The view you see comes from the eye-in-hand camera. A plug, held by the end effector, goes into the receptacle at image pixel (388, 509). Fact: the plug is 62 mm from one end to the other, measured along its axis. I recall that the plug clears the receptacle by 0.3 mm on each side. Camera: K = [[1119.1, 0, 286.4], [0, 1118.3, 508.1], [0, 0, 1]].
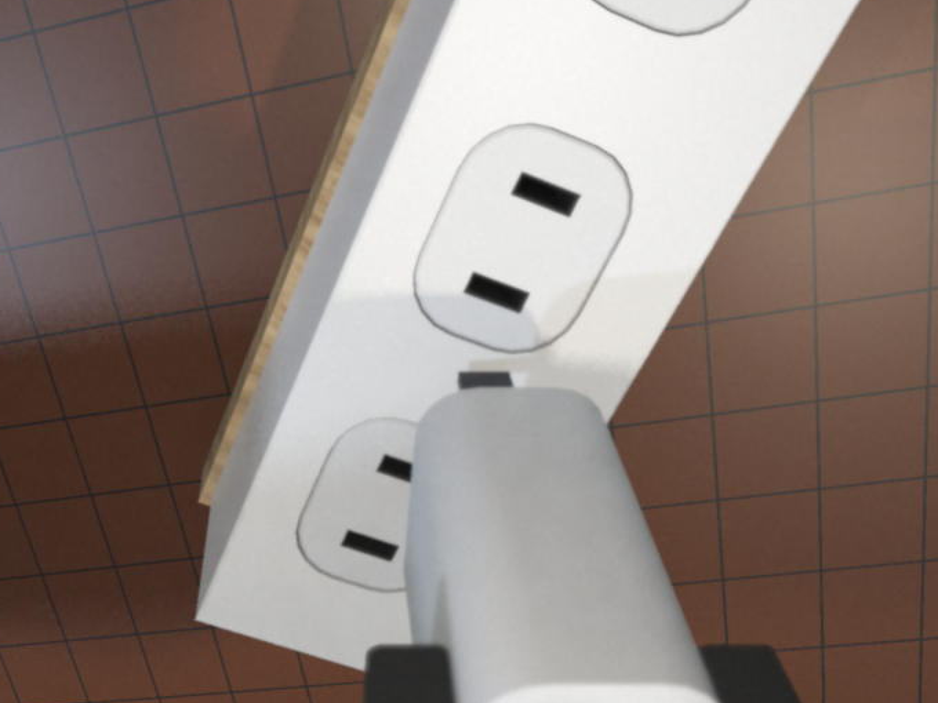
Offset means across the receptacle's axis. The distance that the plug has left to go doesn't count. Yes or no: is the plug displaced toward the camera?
Yes
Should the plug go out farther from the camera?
Yes
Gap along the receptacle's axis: 0.9 mm
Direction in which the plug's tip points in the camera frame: [0.00, -0.61, 0.79]
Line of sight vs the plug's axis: 34°
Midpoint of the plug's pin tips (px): [477, 417]
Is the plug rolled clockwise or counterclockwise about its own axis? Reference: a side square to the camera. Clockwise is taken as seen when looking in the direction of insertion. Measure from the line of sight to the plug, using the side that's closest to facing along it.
Clockwise
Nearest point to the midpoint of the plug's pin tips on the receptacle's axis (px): [388, 513]
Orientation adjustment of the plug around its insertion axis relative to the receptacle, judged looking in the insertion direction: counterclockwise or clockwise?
clockwise
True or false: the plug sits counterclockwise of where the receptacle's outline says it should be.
True.
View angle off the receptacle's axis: 32°
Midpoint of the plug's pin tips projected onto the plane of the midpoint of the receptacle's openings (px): [476, 414]
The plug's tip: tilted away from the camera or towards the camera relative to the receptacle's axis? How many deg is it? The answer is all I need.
6° towards
